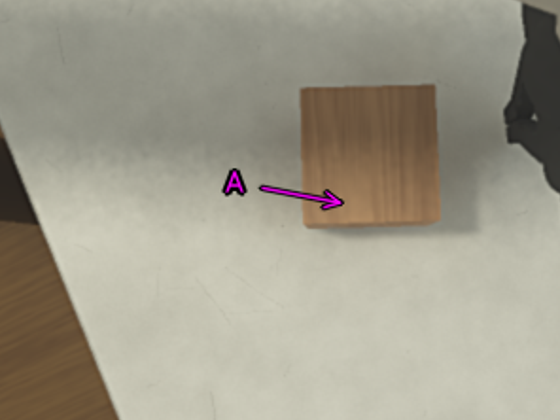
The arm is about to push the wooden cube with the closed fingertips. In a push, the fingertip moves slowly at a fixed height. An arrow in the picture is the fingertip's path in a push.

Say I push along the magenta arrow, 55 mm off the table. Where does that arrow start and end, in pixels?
From [261, 187] to [339, 202]

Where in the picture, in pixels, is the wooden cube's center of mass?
[367, 161]

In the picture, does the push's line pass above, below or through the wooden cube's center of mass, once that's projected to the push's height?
Below it

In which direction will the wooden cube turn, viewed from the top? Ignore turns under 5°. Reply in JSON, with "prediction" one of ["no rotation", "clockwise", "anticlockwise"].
{"prediction": "anticlockwise"}
